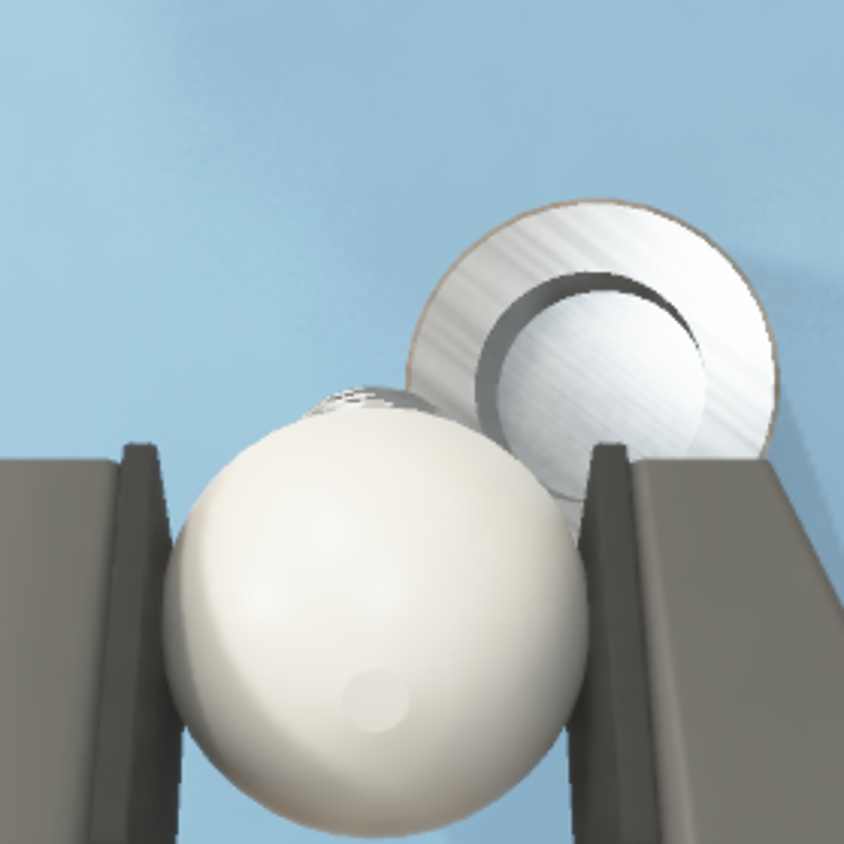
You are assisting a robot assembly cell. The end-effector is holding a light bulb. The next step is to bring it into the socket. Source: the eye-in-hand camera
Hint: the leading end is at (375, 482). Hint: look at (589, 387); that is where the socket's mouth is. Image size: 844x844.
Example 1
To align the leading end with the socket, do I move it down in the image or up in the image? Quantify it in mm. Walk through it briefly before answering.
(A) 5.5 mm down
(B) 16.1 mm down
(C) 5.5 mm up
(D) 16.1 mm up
Leading end at (375, 482), socket at (589, 387)
Gap along the axis ≈ 3.5 mm
Pushed straight in, it lands at (385, 482)
Its miss has a component of 94.3 px down in the image
Scale that way ≈ 17.11 px/mm
Offset = 94.3 / 17.11 = 5.5 mm
Answer: C

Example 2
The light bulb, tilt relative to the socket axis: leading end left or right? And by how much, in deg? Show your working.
Leading end at (375, 482)
30 mm back along its center line: (375, 663)
If it were straight, that would be at (252, 482)
The difference has a component of 115.5 px right
At about 22.92 px/mm, that's 115.5 / 22.92 = 5.0 mm
Its tail end leans asin(5.0 / 30) = 10° that way, so its leading end points left
Answer: left, 10°

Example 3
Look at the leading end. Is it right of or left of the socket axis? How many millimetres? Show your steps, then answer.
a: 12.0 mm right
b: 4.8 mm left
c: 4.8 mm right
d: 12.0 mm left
Leading end at (375, 482), socket at (589, 387)
Gap along the axis ≈ 3.5 mm
Pushed straight in, it lands at (385, 482)
Its miss has a component of 203.2 px left
Scale that way ≈ 16.93 px/mm
Offset = 203.2 / 16.93 = 12.0 mm
Answer: d

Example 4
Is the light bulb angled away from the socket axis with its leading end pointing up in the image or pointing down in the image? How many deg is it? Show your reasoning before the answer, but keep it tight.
Leading end at (375, 482)
30 mm back along its center line: (375, 663)
If it were straight, that would be at (252, 482)
The difference has a component of 181.5 px down in the image
At about 23.4 px/mm, that's 181.5 / 23.4 = 7.8 mm
Its tail end leans asin(7.8 / 30) = 15° that way, so its leading end points up in the image
Answer: up, 15°
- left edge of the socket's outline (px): (474, 388)
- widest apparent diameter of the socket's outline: 233 px
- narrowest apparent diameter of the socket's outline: 228 px
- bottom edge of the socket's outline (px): (588, 503)
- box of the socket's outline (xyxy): [474, 271, 705, 503]
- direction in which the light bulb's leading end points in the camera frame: [0.00, -0.34, 0.94]
